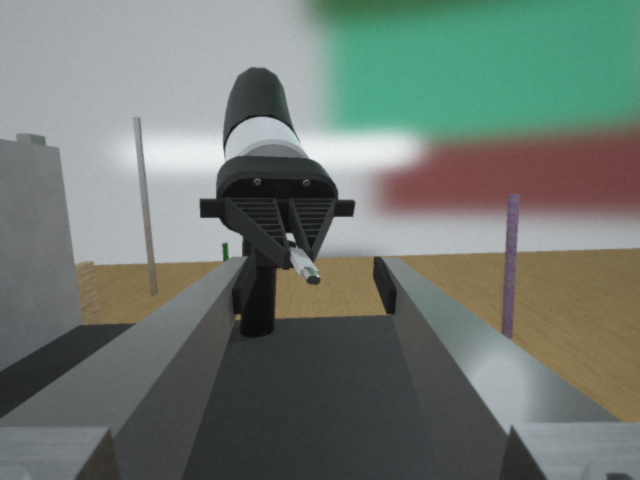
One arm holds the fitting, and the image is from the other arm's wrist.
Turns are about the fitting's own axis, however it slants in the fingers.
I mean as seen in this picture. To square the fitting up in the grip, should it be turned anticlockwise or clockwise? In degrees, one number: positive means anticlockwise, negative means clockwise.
11
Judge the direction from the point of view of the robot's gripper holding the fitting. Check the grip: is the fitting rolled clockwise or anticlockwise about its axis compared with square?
Anticlockwise
